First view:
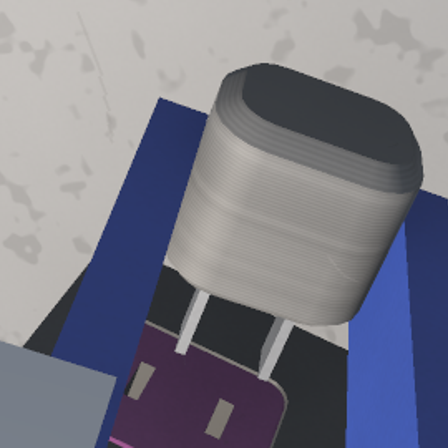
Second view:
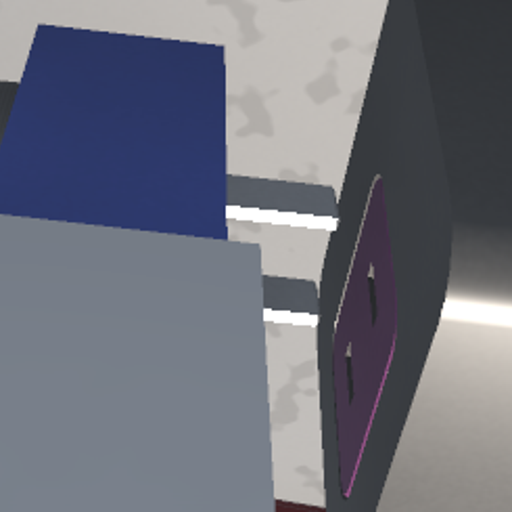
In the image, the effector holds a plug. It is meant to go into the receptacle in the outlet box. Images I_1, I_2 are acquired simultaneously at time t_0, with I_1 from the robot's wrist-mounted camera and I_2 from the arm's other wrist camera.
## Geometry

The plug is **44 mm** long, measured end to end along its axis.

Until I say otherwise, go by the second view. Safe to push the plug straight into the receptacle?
No. Twist the plug 11° clockwise, as seen from its rear end. Shift the plug 7.9 mm down in the image and 3.5 mm toward the camera. Then slide it straight in.
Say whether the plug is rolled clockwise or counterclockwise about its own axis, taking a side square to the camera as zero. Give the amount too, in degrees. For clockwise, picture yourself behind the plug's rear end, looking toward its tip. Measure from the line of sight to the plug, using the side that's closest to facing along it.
34° clockwise
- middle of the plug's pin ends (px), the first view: (223, 353)
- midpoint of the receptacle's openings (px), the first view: (179, 399)
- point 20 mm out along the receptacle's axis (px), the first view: (224, 293)
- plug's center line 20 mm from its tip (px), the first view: (268, 249)
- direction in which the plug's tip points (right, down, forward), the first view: [-0.36, 0.85, 0.39]
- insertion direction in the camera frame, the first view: [-0.36, 0.85, 0.39]
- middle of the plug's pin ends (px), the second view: (327, 256)
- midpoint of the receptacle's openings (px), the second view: (360, 335)
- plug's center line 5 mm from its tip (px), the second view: (282, 251)
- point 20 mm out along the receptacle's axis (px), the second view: (174, 314)
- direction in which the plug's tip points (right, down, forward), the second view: [0.99, 0.12, 0.02]
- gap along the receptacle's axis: 3.7 mm
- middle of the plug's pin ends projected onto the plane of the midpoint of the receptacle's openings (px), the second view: (360, 260)
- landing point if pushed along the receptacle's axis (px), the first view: (215, 371)
